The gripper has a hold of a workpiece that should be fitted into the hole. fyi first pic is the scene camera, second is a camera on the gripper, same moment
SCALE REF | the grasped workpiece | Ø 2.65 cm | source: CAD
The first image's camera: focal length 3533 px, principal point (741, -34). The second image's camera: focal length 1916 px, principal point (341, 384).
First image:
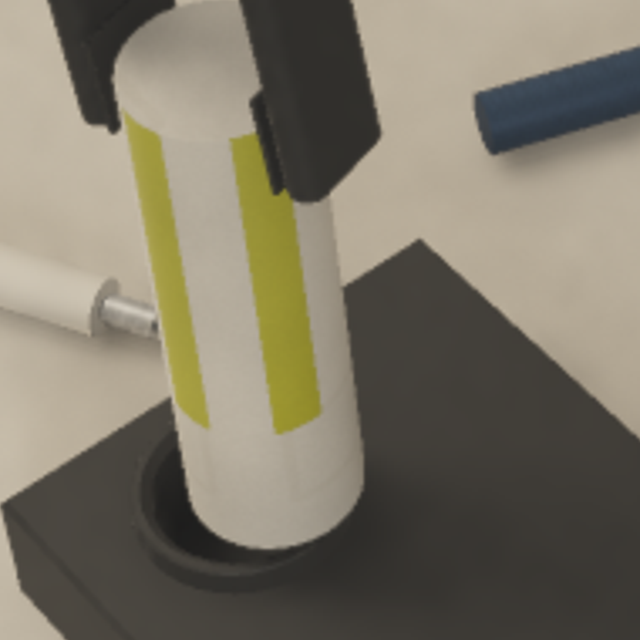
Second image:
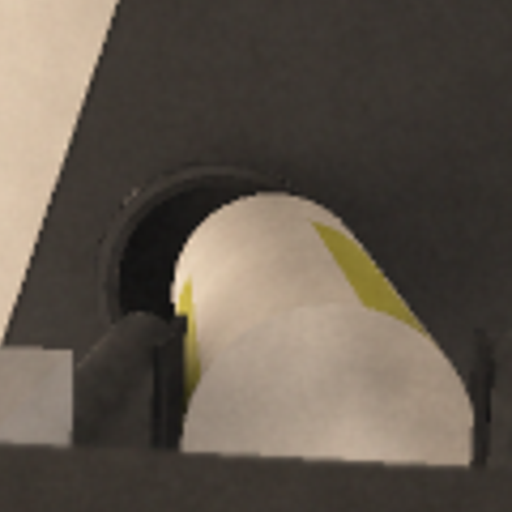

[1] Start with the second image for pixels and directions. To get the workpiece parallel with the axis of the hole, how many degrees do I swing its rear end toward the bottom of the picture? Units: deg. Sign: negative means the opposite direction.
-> 0
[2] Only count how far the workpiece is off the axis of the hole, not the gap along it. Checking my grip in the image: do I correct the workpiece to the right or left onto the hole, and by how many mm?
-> Left, 7 mm
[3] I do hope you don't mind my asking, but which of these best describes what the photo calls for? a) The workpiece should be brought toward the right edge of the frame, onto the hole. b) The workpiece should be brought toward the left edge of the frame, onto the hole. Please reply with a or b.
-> b
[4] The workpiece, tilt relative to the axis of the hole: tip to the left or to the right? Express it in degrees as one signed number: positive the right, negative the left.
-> 0
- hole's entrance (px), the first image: (241, 482)
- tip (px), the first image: (276, 476)
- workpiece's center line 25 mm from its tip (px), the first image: (260, 371)
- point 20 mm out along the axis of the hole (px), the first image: (227, 399)
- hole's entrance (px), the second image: (218, 287)
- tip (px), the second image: (272, 292)
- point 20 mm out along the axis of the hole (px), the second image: (223, 312)
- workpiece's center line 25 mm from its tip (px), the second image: (284, 325)
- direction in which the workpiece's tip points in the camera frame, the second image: [-0.09, -0.21, 0.97]
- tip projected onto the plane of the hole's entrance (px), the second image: (269, 285)
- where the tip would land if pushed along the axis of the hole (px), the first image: (280, 499)
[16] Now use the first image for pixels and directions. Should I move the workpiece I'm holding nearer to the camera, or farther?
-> I should move it farther.
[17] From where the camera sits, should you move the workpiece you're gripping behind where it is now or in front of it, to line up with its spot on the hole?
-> Behind
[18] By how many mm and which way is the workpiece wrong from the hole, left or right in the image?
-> 5 mm right
